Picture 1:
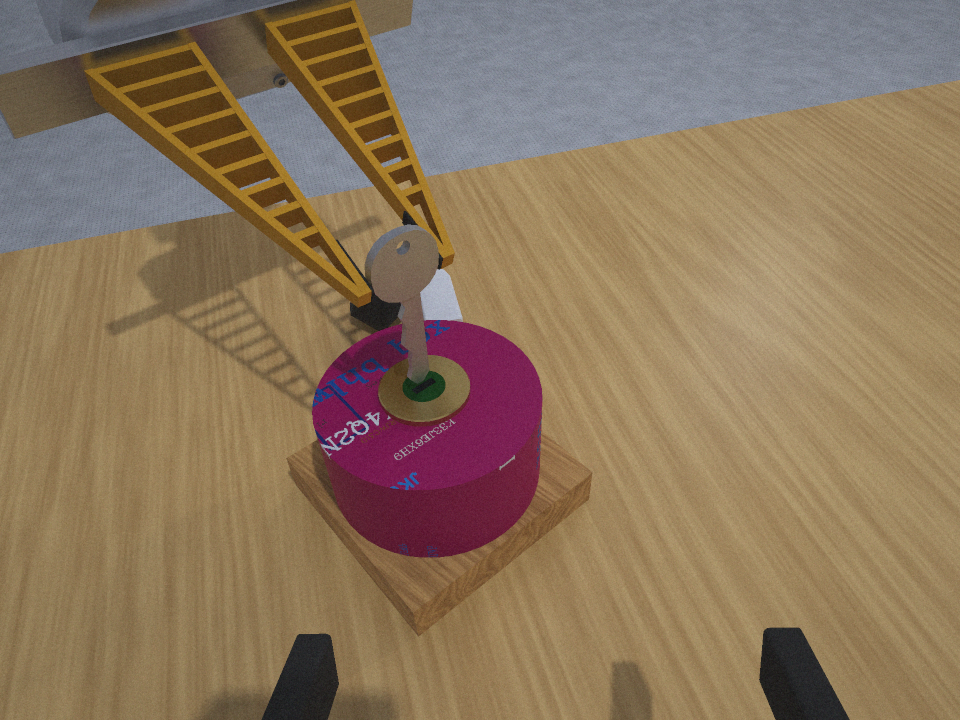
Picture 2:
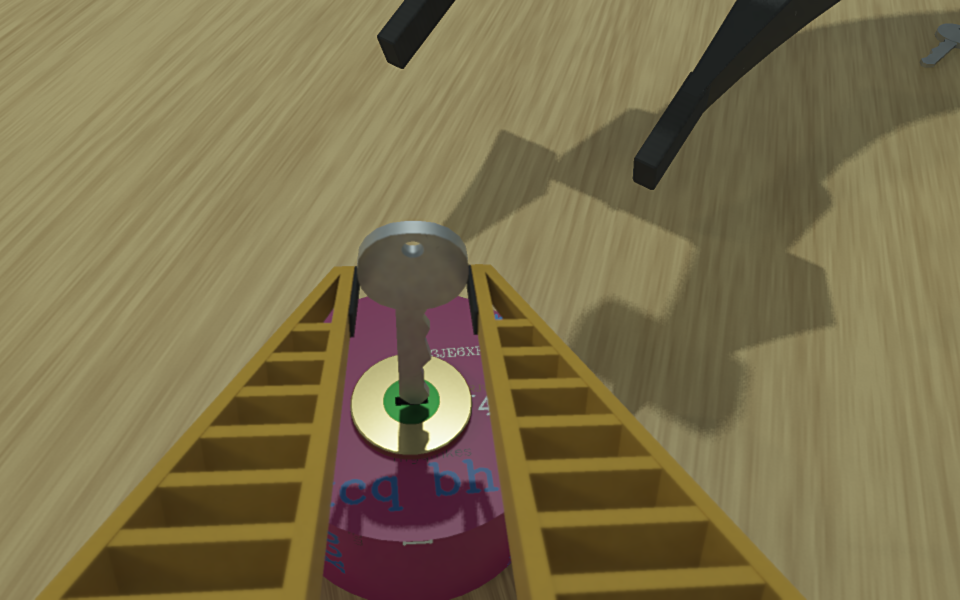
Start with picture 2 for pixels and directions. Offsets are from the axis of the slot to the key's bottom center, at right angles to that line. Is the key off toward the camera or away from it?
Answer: toward
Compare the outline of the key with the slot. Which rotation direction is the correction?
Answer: Counterclockwise
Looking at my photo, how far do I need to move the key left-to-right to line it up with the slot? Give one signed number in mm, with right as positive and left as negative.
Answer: -0.9 mm
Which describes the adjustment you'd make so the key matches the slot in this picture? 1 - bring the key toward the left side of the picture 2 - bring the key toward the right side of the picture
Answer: 1
